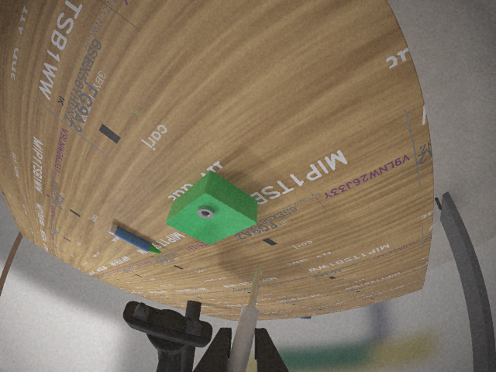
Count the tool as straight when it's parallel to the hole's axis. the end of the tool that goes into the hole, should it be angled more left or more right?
left
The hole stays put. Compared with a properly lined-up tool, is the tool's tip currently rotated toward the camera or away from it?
The tip is rotated 11° away from the camera.
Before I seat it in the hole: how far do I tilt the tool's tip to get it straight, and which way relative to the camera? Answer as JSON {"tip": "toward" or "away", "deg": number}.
{"tip": "toward", "deg": 11}
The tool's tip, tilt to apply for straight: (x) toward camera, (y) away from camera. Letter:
x
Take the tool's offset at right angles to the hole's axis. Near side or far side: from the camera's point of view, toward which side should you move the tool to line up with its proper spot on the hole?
Far side
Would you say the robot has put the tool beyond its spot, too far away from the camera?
No
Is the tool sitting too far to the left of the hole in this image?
No
